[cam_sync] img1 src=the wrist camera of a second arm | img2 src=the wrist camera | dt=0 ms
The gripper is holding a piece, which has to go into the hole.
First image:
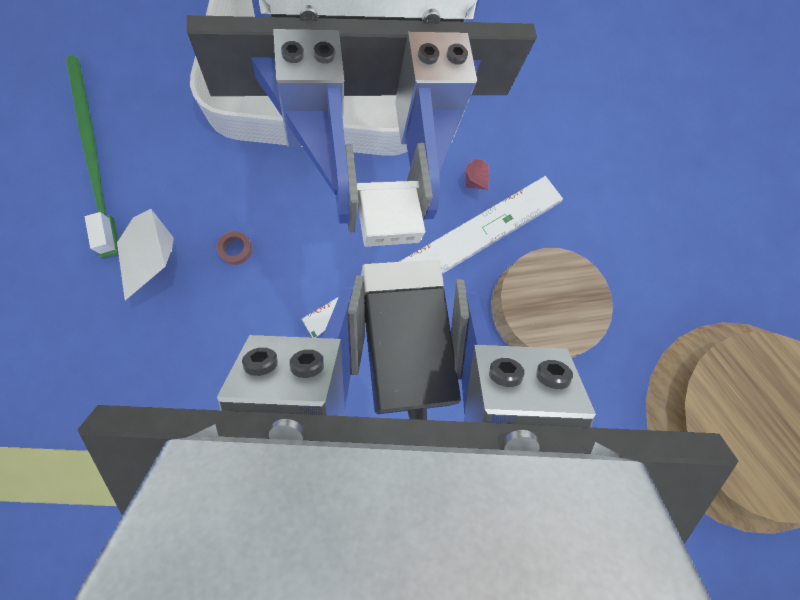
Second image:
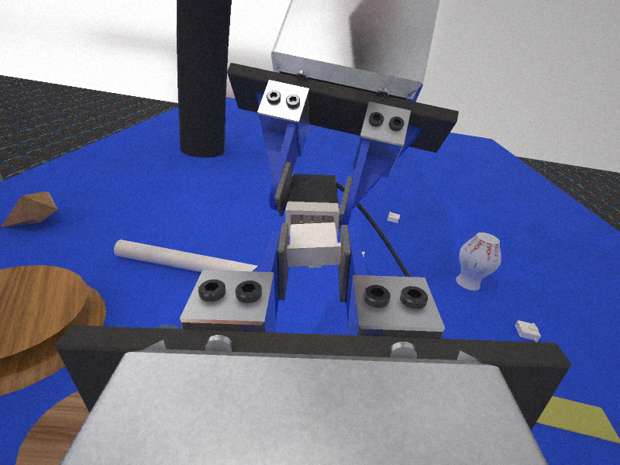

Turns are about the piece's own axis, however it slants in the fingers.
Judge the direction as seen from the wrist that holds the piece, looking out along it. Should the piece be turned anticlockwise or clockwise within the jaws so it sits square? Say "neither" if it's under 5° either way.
neither
